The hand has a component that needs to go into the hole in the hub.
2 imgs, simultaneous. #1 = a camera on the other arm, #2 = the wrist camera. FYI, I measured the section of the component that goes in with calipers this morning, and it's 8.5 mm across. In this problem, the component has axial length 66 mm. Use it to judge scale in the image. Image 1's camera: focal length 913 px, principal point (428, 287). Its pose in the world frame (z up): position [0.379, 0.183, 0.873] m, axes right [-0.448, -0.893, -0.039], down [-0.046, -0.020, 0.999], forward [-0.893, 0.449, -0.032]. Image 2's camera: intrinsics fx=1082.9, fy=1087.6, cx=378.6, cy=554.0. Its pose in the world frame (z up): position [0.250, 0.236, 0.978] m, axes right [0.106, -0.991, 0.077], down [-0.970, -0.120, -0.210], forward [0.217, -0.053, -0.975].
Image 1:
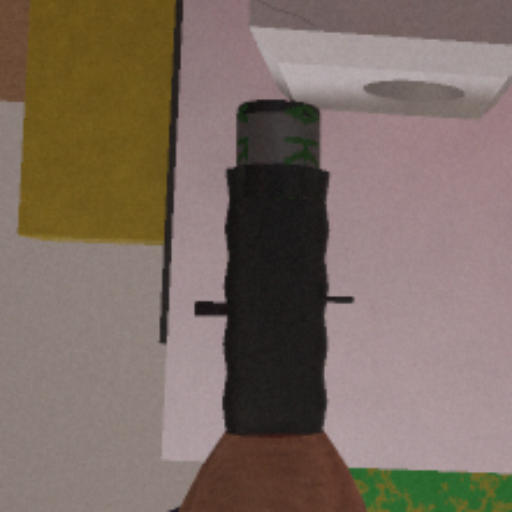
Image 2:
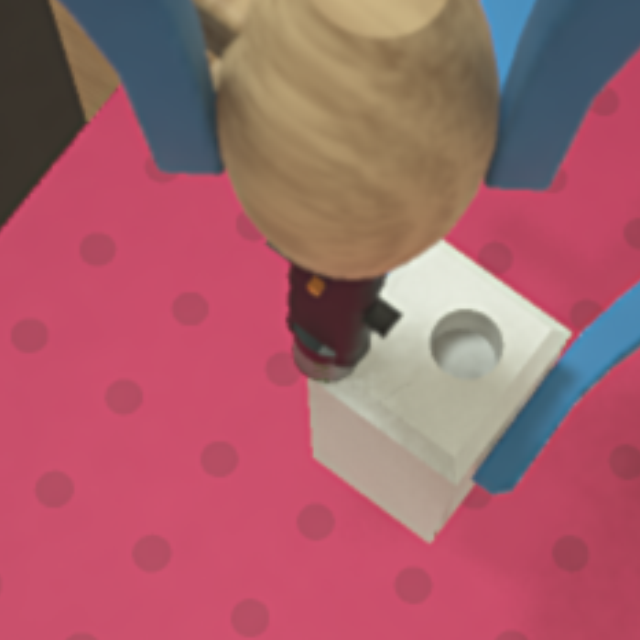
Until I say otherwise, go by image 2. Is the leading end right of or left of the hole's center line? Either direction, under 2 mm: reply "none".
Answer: Left
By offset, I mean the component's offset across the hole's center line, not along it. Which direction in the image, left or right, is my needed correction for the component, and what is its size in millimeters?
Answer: Right, 17.1 mm
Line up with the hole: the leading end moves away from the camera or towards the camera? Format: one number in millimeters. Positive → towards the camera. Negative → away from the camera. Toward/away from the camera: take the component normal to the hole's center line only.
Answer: -3.9
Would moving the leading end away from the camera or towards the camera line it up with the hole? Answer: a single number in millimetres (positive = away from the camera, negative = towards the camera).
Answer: 3.9
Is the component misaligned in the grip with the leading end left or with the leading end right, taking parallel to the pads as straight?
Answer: Left
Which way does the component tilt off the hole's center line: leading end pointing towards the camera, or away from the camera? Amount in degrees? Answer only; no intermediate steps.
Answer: 1° towards
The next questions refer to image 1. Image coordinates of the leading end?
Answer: (279, 108)
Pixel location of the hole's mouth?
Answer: (414, 91)
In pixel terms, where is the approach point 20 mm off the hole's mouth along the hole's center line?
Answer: (402, 311)
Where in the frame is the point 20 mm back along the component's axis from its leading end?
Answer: (276, 303)
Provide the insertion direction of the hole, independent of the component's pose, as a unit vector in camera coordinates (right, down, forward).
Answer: [0.05, -1.00, -0.01]
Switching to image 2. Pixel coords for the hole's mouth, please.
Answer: (466, 343)
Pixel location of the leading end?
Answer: (325, 351)
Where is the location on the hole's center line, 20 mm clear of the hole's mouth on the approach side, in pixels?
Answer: (489, 274)
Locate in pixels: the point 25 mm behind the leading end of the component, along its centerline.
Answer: (338, 259)
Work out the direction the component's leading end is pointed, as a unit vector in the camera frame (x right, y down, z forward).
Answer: [-0.10, 0.19, 0.98]
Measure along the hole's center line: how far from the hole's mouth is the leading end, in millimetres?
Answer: 0.3 mm
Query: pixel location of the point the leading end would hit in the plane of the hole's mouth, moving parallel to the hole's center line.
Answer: (325, 352)
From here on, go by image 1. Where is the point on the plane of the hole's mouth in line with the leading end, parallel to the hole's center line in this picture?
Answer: (279, 105)
